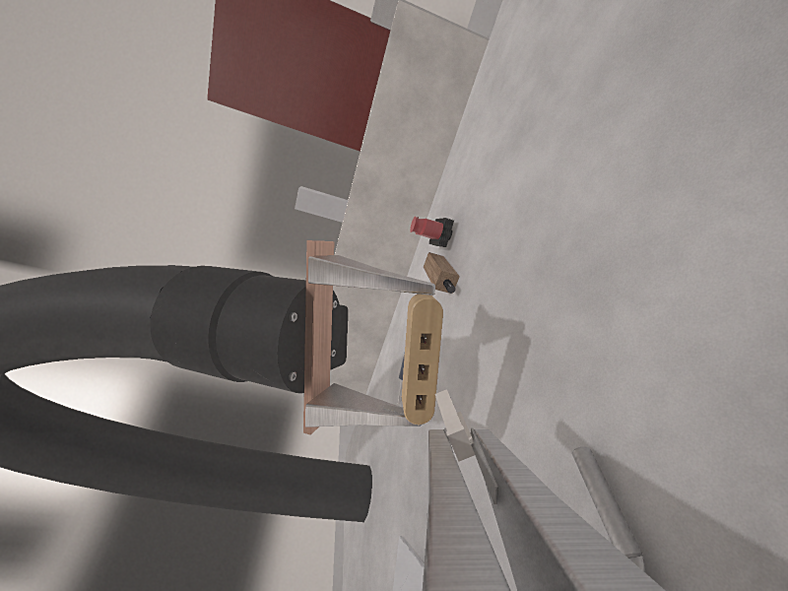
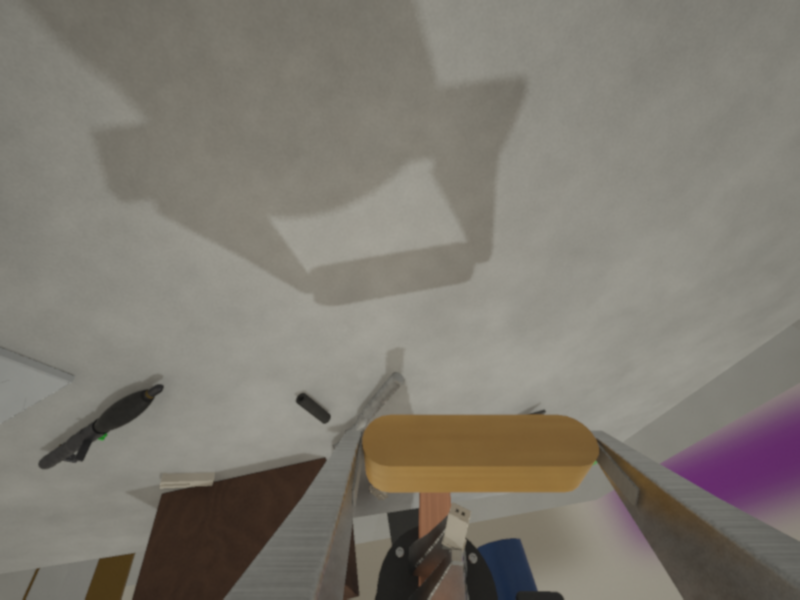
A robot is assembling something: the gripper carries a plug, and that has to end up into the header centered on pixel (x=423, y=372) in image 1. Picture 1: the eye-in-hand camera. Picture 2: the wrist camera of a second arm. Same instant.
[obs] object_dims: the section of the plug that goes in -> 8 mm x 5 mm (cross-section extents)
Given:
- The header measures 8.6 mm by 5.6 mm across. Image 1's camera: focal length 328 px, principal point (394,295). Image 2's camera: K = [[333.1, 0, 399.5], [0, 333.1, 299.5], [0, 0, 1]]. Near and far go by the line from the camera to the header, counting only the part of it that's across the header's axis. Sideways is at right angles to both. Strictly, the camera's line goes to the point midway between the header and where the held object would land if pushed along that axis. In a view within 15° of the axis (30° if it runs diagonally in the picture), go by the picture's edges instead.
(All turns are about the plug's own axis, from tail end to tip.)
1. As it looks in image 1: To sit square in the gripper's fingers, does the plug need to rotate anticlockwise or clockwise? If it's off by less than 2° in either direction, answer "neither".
Clockwise
